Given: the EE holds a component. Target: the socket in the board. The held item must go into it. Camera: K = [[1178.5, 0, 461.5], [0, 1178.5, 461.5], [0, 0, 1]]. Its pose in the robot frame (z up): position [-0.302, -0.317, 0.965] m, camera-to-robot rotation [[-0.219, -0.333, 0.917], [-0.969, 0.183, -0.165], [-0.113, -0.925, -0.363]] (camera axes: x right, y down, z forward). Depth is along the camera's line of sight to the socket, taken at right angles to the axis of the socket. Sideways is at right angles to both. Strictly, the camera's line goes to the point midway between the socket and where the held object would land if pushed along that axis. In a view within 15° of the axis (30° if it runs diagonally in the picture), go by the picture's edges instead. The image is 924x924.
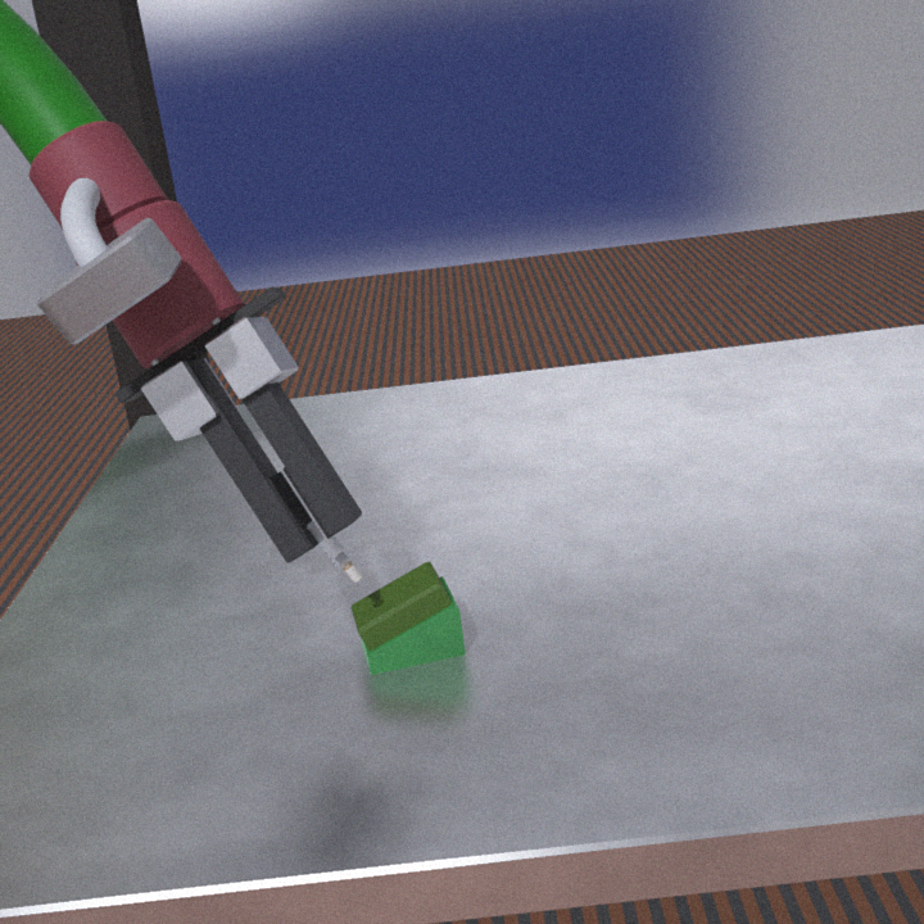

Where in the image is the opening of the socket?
[378, 603]
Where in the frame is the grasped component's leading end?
[357, 578]
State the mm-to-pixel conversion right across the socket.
2.0
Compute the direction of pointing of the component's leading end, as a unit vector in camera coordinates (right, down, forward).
[0.54, 0.75, 0.38]
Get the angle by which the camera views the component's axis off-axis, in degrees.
66
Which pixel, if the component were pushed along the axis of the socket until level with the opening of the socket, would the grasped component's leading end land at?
[380, 613]
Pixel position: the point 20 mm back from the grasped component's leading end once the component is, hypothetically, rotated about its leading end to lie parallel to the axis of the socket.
[337, 546]
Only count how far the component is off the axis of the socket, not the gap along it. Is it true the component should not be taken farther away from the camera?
No
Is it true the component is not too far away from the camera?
Yes
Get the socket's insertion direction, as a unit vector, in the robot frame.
[0.00, -0.35, -0.94]
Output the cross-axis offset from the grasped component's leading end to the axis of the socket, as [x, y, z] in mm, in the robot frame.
[10.3, -0.9, 0.3]
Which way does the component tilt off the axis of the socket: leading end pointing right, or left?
Right
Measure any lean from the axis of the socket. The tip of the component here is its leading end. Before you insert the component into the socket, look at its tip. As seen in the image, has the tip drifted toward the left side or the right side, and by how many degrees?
The right side, 6 degrees
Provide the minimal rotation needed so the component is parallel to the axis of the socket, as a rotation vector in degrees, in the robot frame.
[6, -1, 0]
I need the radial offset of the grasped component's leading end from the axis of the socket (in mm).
10.3
